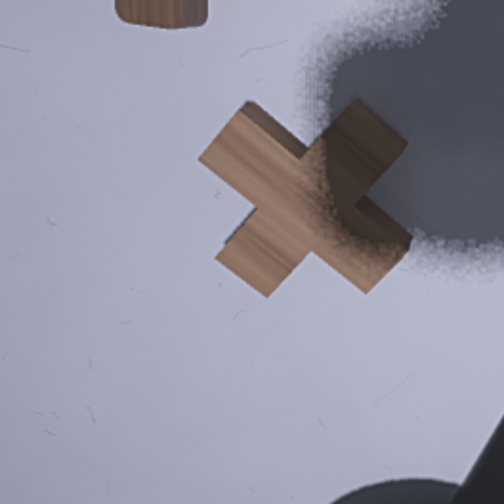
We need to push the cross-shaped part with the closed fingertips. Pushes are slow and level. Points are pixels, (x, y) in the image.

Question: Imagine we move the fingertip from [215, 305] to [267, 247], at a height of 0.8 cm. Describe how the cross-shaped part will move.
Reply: It slides along with almost no turn.
